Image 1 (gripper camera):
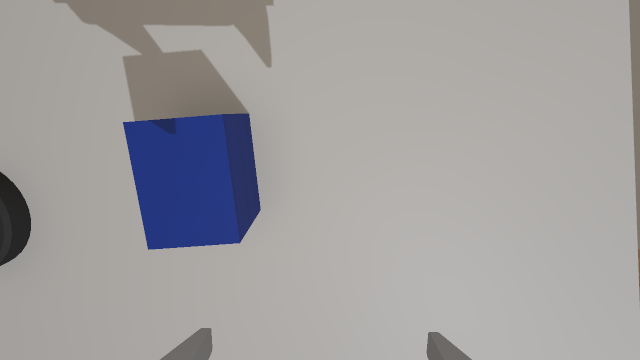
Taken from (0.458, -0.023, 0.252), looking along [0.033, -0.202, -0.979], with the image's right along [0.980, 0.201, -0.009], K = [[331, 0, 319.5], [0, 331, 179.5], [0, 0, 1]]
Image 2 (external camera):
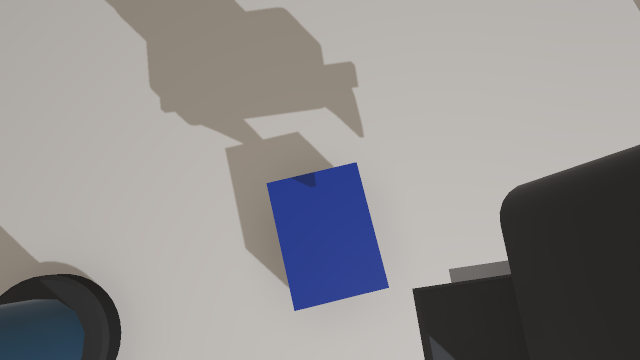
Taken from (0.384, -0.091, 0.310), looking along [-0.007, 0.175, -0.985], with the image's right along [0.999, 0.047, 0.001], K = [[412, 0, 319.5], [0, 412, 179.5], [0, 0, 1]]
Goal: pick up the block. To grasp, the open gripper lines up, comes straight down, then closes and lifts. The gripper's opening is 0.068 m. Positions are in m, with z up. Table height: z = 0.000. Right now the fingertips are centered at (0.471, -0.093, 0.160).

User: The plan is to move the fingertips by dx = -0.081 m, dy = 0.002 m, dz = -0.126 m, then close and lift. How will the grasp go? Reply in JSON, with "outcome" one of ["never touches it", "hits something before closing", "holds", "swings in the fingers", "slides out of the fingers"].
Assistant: {"outcome": "holds"}

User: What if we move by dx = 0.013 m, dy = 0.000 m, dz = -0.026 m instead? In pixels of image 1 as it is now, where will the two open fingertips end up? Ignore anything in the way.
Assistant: (266, 299) and (438, 302)

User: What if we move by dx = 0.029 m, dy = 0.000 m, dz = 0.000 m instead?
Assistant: (302, 355) and (515, 359)

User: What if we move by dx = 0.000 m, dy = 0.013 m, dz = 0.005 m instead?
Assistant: (212, 311) and (444, 315)
